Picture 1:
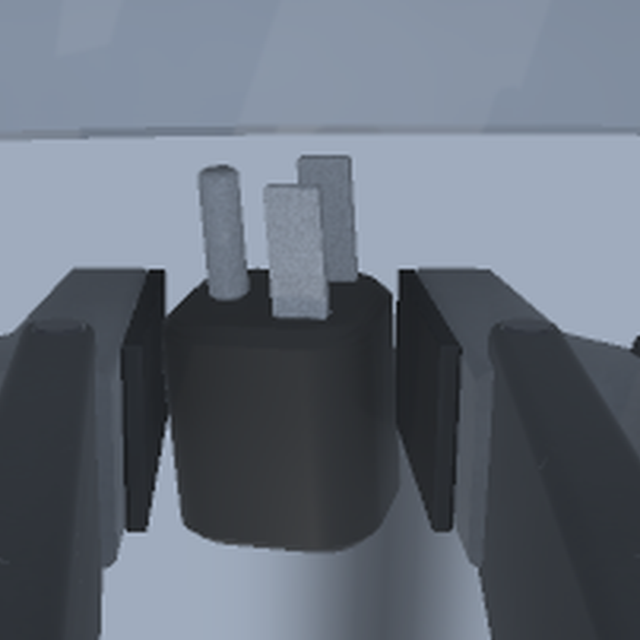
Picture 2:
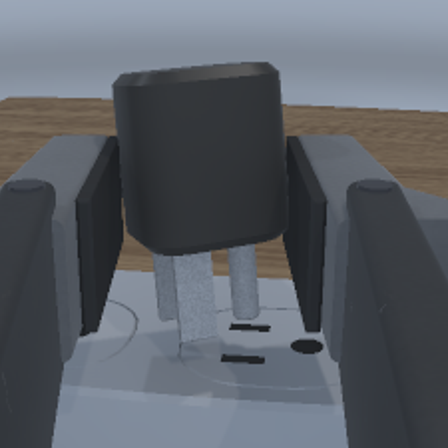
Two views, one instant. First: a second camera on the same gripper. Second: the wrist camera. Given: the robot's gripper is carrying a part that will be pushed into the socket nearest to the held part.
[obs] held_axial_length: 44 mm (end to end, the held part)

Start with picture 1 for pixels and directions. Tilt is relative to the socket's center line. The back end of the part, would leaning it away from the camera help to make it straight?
No
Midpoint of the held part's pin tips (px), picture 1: (265, 169)
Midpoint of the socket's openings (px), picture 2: (274, 344)
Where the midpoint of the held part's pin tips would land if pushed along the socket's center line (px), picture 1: (265, 120)
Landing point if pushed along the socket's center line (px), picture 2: (215, 351)
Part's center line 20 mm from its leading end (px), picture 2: (205, 211)

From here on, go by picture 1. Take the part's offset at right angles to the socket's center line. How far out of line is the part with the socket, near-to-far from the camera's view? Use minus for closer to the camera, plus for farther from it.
-3 mm

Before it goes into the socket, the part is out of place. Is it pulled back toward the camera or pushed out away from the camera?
Pulled back

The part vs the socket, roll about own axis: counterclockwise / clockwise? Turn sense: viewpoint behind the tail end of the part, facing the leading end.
Counterclockwise
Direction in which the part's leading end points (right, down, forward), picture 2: [0.08, 0.98, 0.16]
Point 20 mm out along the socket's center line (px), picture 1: (173, 287)
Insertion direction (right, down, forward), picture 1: [0.00, -0.97, -0.24]
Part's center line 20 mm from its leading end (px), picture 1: (278, 331)

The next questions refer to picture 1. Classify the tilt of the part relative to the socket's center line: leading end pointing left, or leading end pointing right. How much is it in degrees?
5.0 degrees left

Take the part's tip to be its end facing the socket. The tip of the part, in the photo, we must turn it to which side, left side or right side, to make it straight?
right
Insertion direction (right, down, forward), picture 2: [0.00, 0.96, 0.27]
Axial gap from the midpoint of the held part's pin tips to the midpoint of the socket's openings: 6 mm
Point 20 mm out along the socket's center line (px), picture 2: (278, 240)
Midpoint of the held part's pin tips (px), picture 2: (215, 323)
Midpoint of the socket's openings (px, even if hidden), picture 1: (172, 119)

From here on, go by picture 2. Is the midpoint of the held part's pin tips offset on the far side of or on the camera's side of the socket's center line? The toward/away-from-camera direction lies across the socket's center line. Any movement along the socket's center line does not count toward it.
Camera's side

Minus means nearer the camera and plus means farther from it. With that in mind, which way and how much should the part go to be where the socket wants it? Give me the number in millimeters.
+3 mm
